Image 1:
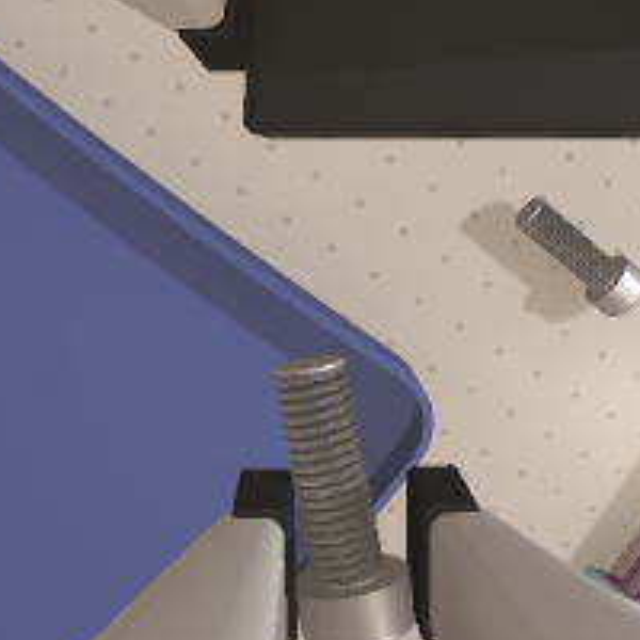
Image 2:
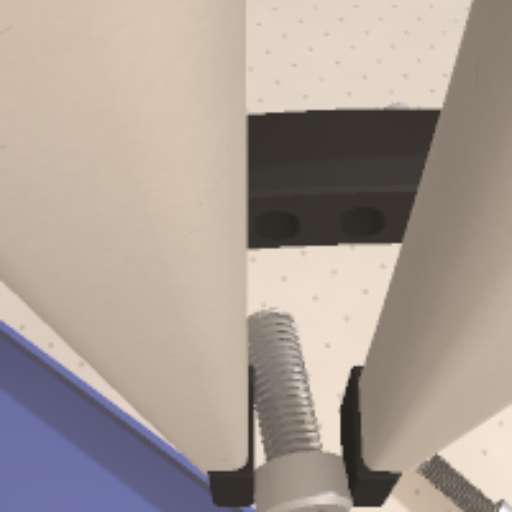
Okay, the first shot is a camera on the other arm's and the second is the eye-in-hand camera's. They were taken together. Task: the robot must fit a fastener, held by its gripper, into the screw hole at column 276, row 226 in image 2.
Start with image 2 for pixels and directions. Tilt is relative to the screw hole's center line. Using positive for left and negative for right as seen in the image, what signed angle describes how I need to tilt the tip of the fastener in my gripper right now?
-9°
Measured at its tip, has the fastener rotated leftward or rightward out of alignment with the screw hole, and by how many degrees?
Leftward, 9°
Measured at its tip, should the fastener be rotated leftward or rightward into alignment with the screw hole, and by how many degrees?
Rightward, 9°
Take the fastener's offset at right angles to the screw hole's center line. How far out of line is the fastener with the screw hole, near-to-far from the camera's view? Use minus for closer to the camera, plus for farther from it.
-8.4 mm
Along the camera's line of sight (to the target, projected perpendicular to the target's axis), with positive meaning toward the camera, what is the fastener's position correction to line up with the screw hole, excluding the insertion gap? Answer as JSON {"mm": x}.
{"mm": -8.4}
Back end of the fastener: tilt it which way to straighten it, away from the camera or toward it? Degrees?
Away from the camera, 3°
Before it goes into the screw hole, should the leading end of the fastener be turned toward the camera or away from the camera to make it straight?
toward
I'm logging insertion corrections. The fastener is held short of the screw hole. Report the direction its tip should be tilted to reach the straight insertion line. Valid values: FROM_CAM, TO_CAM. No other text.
TO_CAM
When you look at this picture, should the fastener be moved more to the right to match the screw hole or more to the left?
right
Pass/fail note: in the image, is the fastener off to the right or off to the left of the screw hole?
Off to the left
